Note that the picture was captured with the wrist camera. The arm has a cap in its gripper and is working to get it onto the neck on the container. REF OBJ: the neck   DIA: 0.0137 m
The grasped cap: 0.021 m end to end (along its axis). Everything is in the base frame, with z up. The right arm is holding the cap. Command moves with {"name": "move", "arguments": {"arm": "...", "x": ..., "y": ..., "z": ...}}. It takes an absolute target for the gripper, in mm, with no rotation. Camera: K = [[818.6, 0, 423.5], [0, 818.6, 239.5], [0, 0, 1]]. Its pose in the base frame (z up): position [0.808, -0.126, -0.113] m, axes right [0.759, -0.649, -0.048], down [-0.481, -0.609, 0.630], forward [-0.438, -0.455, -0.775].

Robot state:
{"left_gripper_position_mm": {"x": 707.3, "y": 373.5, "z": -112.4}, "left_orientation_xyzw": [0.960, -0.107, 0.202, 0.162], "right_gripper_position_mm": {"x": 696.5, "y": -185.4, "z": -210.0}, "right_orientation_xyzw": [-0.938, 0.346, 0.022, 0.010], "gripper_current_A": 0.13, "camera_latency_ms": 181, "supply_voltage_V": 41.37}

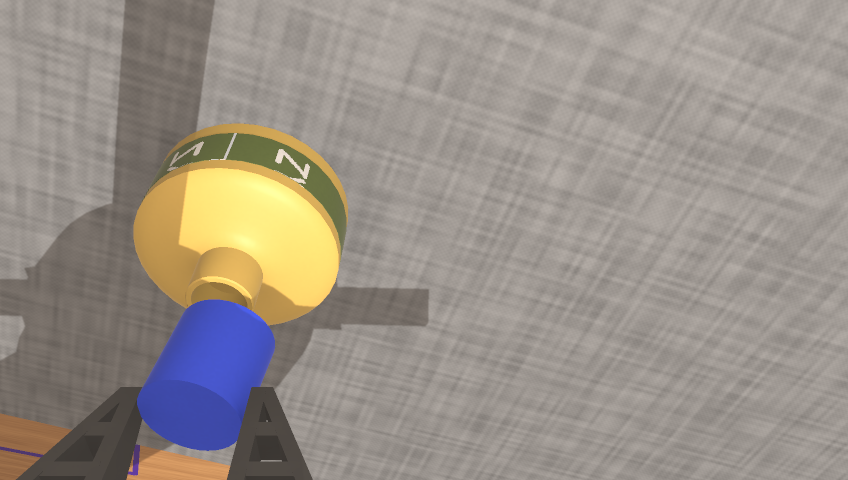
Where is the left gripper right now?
{"x": 707.3, "y": 373.5, "z": -112.4}
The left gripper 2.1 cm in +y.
{"name": "move", "arguments": {"arm": "left", "x": 707.3, "y": 394.5, "z": -112.4}}
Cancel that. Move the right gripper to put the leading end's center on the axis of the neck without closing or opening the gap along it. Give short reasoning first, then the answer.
Now at {"x": 696.5, "y": -185.4, "z": -210.0}
Move by {"x": 2.1, "y": 5.2, "z": 0.0}
x: 696.5 + 2.1 = 698.6
y: -185.4 + 5.2 = -180.2
z: -210.0 + 0.0 = -210.0
Answer: {"name": "move", "arguments": {"arm": "right", "x": 698.6, "y": -180.2, "z": -210.0}}
